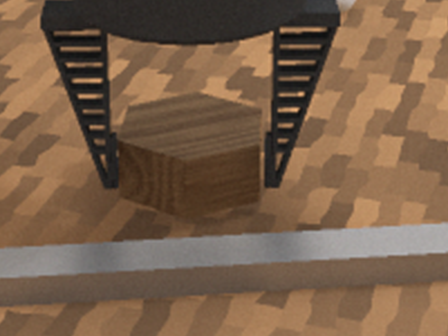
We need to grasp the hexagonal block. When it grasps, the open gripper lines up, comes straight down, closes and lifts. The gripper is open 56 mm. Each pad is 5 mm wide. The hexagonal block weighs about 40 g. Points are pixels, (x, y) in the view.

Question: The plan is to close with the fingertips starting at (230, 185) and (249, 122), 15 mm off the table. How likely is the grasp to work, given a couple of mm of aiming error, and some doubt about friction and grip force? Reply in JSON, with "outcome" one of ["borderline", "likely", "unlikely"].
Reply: {"outcome": "borderline"}
